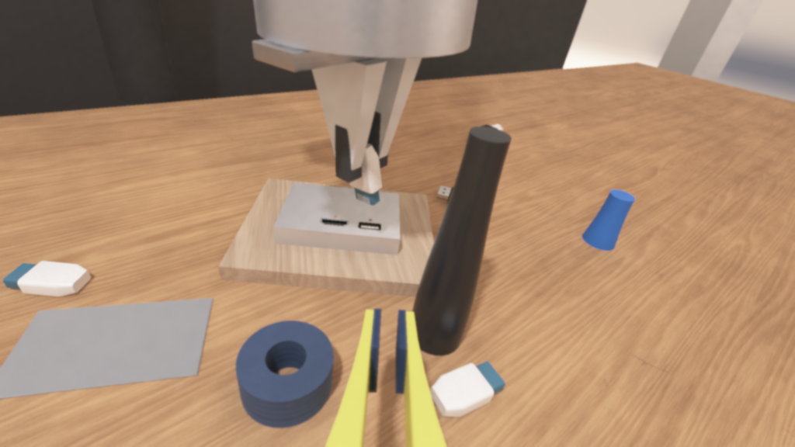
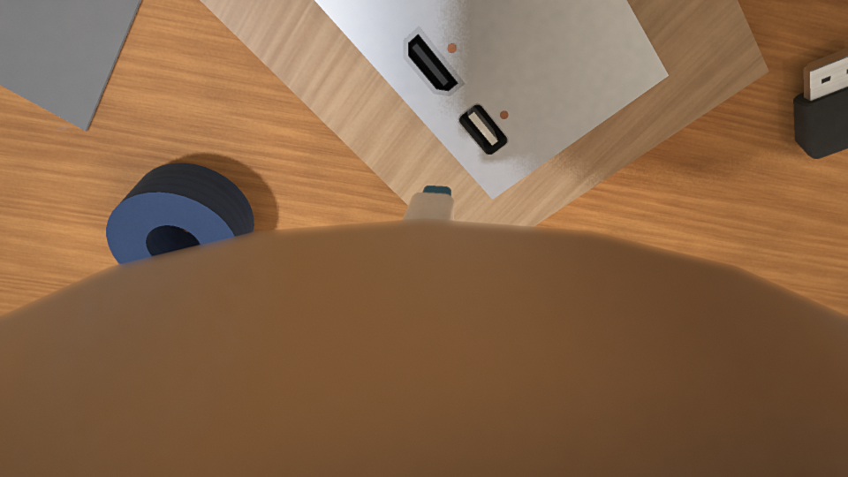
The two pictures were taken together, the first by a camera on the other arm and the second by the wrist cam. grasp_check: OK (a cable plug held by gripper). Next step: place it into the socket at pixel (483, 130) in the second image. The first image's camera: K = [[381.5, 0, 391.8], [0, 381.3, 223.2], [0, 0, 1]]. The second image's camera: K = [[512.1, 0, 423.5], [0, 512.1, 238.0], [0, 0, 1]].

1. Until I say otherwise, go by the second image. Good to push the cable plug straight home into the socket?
Not yet. Swing the cable plug's back end 8° right and 9° away from the camera, pivoting on its tip. Roll it 40° counterclockwise, as seen from its back end. Shift the cable plug 14.0 mm right and 4.2 mm toward the camera. Then slide it straight in.
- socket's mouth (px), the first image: (369, 226)
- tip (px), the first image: (367, 199)
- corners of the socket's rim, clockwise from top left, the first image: (358, 221), (381, 223), (381, 230), (358, 228)
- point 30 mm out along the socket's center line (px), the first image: (374, 179)
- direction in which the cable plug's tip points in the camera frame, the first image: [0.08, 0.79, 0.61]
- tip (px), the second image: (437, 213)
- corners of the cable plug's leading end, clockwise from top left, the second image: (423, 184), (451, 186), (449, 240), (423, 238)
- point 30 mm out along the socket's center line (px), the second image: (503, 190)
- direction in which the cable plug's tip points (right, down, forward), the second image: [0.14, -0.46, 0.88]
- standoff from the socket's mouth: 26.1 mm
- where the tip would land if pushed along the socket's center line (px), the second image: (431, 158)
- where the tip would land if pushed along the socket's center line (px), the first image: (363, 240)
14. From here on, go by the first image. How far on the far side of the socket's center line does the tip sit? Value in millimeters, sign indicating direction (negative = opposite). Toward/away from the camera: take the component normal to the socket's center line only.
-14.4
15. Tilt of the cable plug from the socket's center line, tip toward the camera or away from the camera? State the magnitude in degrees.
away, 3°
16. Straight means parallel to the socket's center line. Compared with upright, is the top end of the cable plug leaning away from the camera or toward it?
toward
